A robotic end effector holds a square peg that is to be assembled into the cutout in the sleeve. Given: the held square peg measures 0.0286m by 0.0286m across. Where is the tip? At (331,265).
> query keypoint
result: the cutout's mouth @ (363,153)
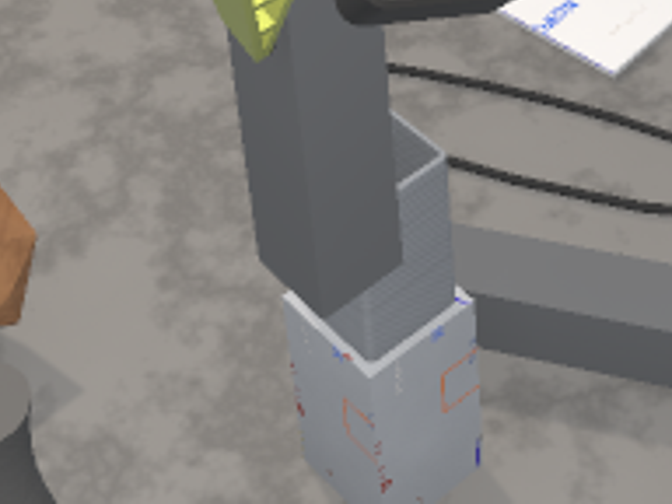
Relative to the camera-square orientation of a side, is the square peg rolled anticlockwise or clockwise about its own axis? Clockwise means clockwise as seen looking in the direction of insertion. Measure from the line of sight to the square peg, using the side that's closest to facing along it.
anticlockwise
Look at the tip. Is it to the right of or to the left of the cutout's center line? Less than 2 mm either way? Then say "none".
left
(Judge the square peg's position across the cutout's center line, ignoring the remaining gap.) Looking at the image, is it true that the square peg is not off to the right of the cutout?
Yes
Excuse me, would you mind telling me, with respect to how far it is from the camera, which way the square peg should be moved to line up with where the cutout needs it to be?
Farther from the camera
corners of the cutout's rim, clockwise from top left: (286,152), (370,97), (441,154), (356,212)
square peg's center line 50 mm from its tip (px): (316,134)
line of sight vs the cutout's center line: 45°
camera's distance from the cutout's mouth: 60.2 cm
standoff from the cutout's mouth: 1.0 mm
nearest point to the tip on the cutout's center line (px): (363,150)
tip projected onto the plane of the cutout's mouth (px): (331,267)
